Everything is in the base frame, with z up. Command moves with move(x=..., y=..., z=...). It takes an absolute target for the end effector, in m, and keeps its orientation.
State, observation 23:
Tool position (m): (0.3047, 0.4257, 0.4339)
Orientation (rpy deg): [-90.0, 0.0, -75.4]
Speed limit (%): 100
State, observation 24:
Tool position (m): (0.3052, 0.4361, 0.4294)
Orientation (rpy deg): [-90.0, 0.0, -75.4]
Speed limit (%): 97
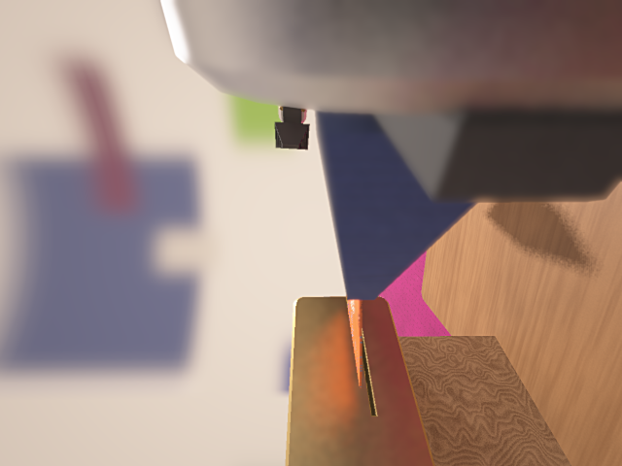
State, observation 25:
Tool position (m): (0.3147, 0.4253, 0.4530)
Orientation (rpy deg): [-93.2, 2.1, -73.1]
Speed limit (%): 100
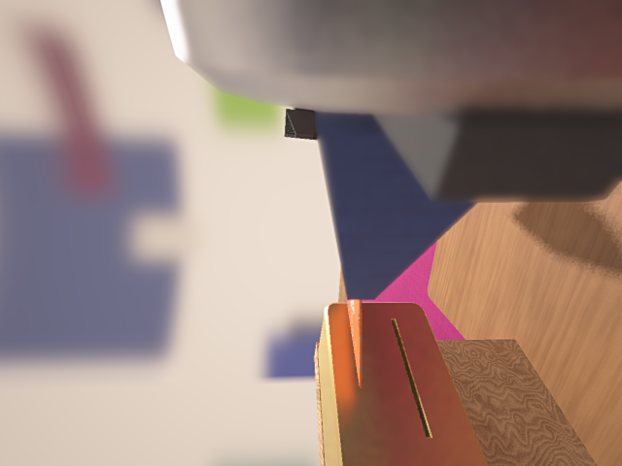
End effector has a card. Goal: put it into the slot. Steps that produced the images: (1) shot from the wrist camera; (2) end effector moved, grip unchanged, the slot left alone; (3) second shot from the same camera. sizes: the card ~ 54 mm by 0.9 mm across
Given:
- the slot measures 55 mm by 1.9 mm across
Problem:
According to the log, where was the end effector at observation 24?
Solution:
(0.3052, 0.4361, 0.4294)
